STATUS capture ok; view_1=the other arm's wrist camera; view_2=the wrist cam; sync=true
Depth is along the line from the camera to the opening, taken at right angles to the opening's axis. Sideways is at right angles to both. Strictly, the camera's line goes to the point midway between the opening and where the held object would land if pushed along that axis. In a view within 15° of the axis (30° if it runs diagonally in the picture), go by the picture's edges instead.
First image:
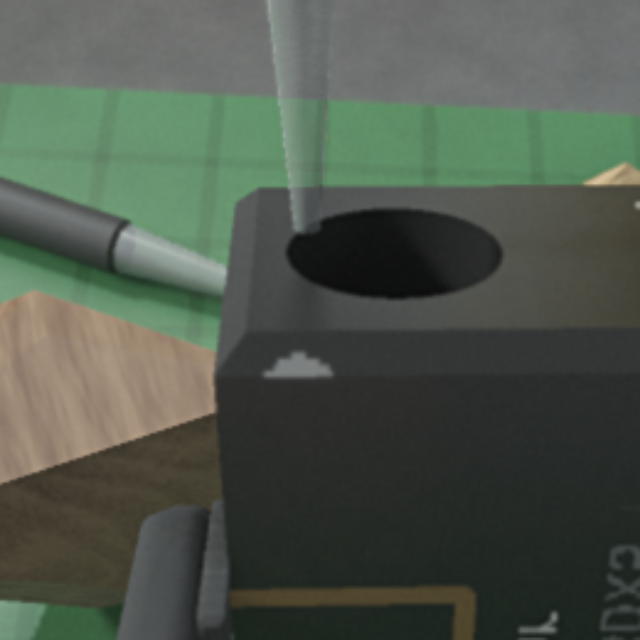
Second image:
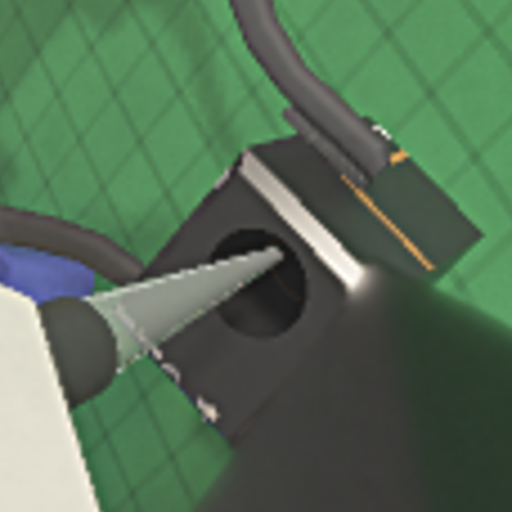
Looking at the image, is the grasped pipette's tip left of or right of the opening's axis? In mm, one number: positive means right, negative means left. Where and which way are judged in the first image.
-5.8

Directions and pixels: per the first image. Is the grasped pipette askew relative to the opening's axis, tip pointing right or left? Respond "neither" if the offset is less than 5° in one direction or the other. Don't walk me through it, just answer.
neither

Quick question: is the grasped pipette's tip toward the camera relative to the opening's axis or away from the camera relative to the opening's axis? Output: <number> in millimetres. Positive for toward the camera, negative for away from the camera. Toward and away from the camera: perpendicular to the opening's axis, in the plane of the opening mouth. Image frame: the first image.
0.4

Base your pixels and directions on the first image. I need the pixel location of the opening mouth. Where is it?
(394, 250)

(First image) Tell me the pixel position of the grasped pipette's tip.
(307, 227)

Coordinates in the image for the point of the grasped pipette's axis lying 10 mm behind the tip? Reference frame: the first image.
(302, 72)

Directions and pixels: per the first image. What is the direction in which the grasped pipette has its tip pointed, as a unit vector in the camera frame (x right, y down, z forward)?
[-0.01, 0.79, 0.61]

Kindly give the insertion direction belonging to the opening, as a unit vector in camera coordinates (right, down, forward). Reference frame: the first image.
[-0.01, 0.79, 0.61]

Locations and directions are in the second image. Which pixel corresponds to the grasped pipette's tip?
(275, 255)

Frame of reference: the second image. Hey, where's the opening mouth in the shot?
(255, 283)

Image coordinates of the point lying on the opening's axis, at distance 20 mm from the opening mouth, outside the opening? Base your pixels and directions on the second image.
(177, 322)

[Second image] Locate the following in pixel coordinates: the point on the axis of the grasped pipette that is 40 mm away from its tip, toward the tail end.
(95, 337)

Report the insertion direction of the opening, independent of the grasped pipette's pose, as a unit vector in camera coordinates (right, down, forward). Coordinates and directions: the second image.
[0.48, -0.23, 0.84]

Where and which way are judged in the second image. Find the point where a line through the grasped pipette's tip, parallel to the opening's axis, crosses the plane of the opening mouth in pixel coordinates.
(281, 252)

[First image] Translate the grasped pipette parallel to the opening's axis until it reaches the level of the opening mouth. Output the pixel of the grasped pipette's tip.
(307, 253)

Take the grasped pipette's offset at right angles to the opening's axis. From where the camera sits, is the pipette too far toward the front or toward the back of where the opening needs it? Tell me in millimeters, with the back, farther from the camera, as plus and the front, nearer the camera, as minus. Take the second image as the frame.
-5.3 mm

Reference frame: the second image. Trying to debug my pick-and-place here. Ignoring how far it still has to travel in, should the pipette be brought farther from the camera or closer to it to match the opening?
Farther
